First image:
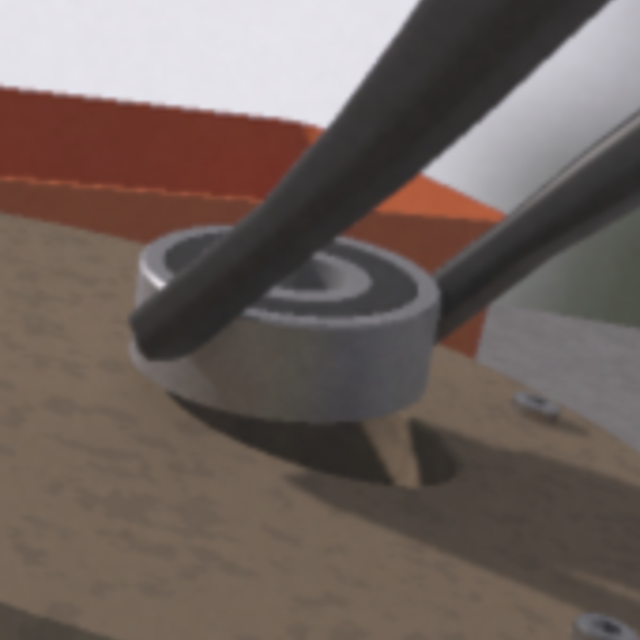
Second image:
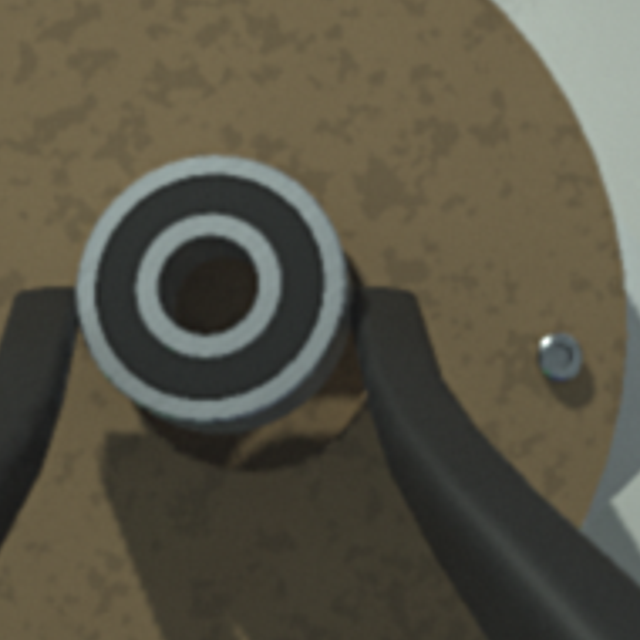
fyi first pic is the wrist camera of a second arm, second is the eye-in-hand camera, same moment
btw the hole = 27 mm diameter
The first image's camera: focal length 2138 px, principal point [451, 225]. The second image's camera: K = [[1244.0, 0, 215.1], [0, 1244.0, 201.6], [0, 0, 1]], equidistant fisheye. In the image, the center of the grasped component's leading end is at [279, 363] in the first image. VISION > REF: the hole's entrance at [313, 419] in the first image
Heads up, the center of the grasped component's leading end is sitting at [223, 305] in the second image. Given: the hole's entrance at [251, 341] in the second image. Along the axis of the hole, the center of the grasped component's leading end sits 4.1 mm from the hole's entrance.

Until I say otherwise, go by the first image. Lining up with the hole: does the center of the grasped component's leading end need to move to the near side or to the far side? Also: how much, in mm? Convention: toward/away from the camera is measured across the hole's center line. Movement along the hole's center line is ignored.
0.4 mm to the far side

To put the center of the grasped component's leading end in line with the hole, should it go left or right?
right

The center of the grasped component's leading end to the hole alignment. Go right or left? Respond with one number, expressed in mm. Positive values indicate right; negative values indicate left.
4.3

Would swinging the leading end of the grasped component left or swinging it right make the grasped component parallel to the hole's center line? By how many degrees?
9° left

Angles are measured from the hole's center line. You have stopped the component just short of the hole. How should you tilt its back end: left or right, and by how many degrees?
Right, 9°

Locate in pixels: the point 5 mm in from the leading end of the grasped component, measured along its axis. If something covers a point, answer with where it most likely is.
[286, 310]

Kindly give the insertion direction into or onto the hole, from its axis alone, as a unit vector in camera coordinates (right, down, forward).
[-0.31, 0.93, 0.18]

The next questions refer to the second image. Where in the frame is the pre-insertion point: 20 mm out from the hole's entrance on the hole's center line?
[256, 313]

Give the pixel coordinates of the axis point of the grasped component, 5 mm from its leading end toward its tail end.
[214, 293]

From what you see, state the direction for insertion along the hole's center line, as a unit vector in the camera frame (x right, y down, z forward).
[0.00, 0.24, 0.97]

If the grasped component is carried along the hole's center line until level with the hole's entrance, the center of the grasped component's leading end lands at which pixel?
[223, 311]

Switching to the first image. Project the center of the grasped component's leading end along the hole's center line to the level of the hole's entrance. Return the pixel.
[266, 406]

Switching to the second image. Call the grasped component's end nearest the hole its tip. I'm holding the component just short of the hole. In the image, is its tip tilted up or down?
Down

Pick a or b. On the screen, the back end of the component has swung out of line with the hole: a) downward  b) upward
b

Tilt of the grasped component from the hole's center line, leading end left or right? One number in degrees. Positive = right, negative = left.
10

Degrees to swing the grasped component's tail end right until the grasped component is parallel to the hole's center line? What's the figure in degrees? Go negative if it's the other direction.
10
